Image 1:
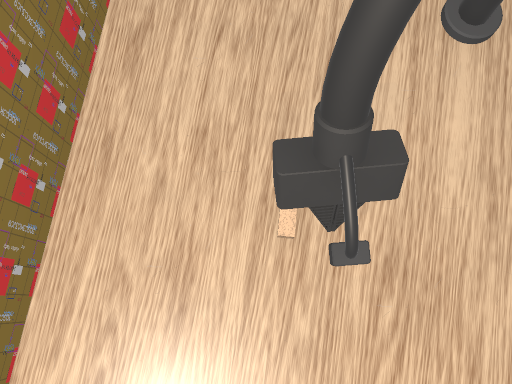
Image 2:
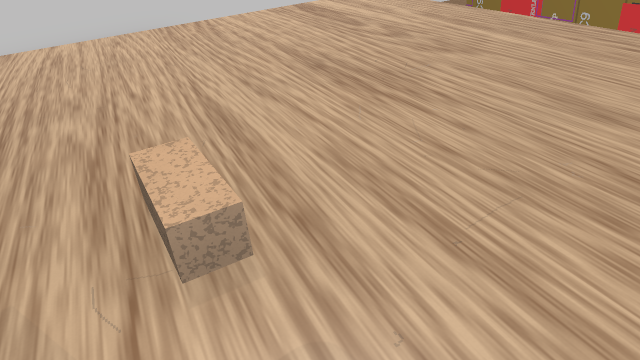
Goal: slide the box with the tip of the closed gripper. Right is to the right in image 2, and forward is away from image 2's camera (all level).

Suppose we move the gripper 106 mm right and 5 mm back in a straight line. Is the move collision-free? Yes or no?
Yes
